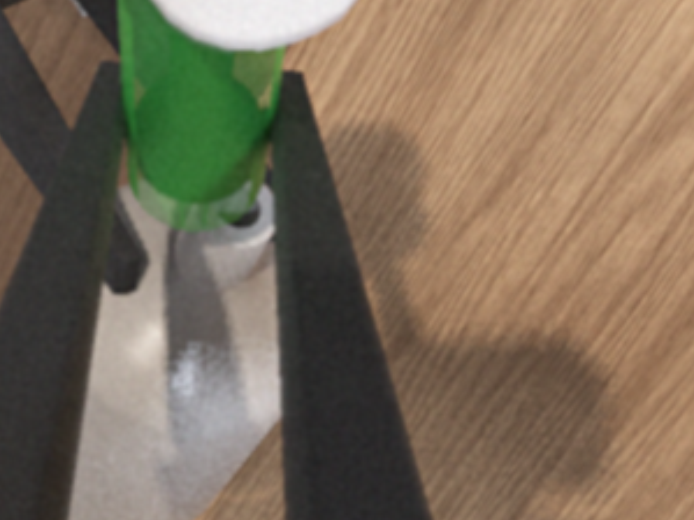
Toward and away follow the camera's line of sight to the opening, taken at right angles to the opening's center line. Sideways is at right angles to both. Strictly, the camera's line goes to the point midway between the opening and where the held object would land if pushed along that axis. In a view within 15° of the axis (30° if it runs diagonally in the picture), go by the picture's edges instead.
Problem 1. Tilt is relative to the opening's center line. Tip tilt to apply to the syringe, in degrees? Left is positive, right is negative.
+9°
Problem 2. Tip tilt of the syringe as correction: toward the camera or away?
As correction, the tip should be tilted 9° toward the camera.
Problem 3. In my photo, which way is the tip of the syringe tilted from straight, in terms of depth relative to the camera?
Away from the camera
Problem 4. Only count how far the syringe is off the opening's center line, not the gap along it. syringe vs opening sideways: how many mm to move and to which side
5.3 mm, right
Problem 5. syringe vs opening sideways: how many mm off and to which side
5.3 mm, left
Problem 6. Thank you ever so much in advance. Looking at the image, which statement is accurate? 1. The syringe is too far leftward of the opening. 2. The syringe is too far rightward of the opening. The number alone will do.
1
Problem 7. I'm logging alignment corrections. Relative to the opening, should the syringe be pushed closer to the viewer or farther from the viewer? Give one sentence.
It should be pushed farther from the viewer.
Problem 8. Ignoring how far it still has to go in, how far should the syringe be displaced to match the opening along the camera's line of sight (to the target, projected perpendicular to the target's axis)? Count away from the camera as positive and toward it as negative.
+6.5 mm
